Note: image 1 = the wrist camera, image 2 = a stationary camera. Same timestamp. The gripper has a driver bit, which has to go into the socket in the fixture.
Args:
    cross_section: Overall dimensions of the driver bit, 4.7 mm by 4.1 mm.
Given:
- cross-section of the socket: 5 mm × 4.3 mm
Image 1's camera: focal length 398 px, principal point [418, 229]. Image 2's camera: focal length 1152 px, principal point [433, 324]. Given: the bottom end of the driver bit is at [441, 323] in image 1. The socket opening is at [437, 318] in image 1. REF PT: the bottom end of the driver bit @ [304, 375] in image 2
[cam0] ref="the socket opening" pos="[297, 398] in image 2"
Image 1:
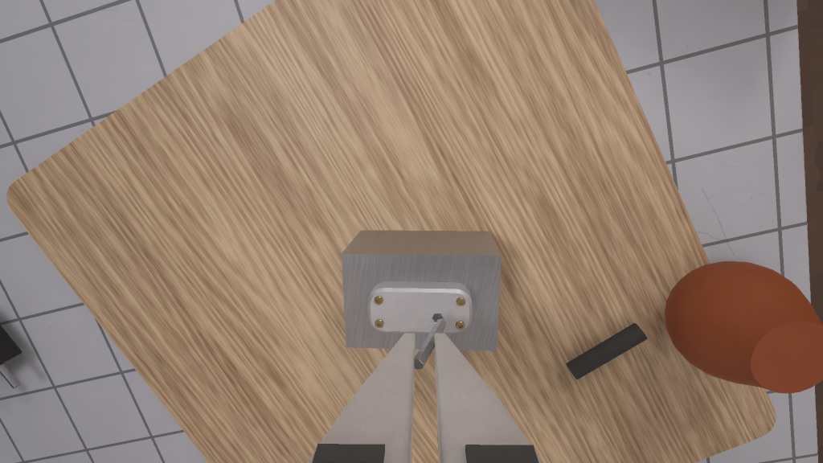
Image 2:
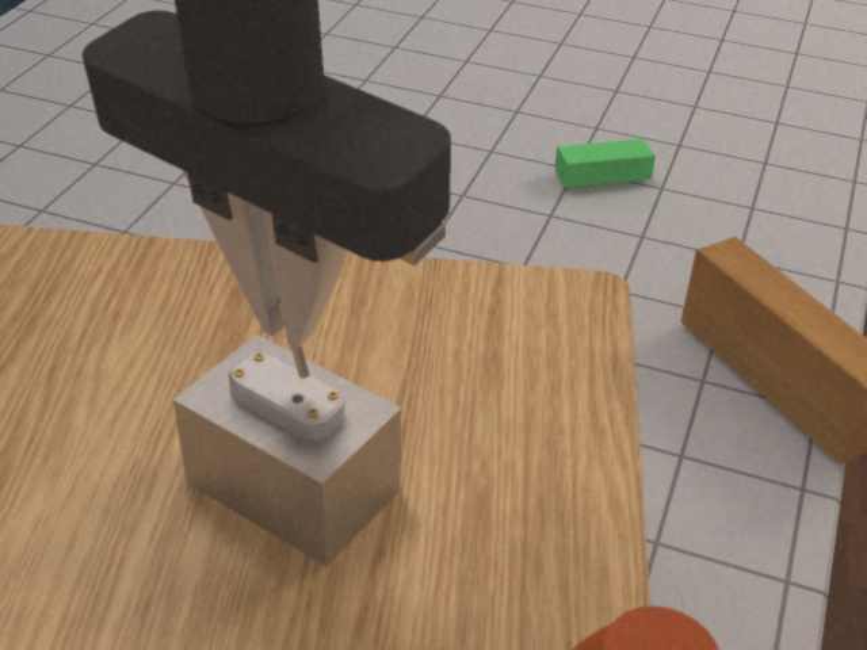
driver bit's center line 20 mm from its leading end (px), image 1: [429, 344]
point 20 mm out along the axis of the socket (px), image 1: [437, 340]
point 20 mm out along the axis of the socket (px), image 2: [294, 360]
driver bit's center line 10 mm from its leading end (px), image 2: [298, 354]
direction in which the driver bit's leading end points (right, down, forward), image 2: [0.18, 0.84, 0.51]
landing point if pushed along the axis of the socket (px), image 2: [305, 395]
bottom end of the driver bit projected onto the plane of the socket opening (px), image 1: [441, 312]
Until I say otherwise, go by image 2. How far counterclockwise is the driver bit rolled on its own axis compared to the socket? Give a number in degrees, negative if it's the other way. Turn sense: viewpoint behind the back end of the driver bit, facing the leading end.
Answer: 16
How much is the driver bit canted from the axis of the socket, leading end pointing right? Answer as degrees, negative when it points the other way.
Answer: 11
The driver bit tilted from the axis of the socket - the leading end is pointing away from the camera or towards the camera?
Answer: towards
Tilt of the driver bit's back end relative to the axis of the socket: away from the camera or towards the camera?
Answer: away
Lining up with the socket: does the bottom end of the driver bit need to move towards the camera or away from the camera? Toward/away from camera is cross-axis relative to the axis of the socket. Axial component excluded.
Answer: towards
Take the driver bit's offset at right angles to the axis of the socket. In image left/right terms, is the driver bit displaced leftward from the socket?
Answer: No
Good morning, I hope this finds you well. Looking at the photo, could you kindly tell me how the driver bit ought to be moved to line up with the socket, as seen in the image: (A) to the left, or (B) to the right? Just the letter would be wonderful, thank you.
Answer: A
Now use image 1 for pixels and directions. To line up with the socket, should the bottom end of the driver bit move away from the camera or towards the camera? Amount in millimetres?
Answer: 3.1 mm away
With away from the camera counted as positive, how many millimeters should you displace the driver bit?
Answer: 3.1 mm
